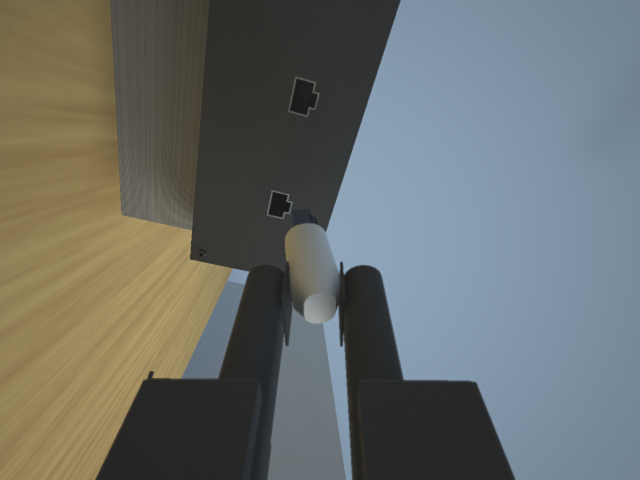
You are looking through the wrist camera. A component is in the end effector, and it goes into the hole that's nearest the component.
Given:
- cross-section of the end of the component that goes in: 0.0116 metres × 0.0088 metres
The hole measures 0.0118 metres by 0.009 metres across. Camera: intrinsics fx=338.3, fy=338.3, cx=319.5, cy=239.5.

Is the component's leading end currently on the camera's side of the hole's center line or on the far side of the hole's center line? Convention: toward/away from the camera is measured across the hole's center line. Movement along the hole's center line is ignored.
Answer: camera's side

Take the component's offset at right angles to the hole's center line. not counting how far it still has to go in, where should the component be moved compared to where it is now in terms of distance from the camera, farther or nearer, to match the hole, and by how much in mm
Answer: farther, 8.8 mm

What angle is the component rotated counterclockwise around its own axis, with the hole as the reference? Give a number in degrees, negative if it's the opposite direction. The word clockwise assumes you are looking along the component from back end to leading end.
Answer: 15

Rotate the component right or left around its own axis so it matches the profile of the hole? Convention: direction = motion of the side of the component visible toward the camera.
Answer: right

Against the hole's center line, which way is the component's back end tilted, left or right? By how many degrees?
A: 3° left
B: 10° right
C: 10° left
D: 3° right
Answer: B
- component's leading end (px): (300, 222)
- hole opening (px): (277, 205)
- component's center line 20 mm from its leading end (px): (307, 254)
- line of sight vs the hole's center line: 27°
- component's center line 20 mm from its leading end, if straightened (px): (297, 253)
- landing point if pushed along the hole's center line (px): (303, 191)
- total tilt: 10°
